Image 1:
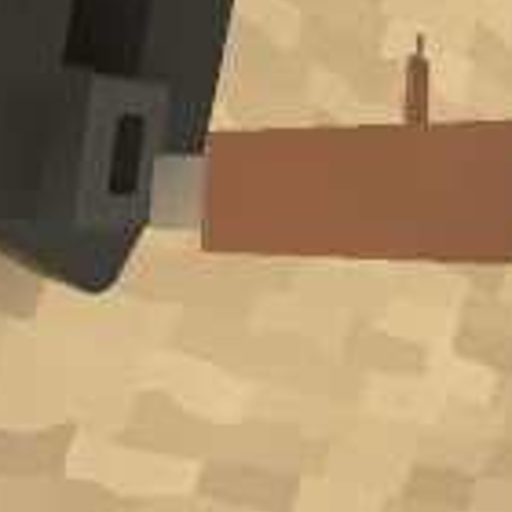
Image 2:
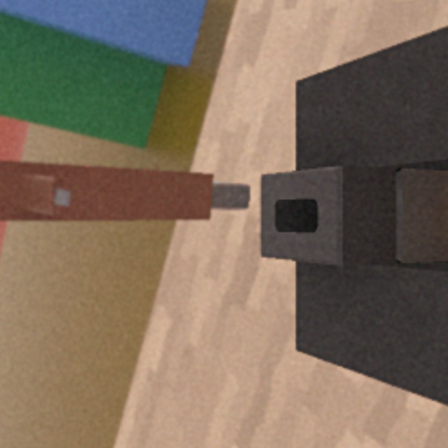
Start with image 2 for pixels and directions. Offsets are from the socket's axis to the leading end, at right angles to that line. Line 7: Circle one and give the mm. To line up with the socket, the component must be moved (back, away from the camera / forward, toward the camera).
Forward, toward the camera, 2 mm
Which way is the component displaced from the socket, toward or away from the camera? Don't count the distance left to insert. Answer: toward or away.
away
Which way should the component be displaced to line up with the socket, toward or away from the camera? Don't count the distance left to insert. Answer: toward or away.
toward
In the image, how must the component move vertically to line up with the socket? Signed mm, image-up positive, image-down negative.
-2 mm
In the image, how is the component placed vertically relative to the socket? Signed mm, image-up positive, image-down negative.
+2 mm
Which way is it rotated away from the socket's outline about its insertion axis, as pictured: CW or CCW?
CW
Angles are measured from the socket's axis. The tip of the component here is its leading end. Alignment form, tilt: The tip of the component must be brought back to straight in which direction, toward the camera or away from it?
The tip must be brought back 10.5° toward the camera.
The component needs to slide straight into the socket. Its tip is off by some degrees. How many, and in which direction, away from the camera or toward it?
10.5 degrees, away from the camera.
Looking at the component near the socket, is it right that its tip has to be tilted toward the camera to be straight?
Yes
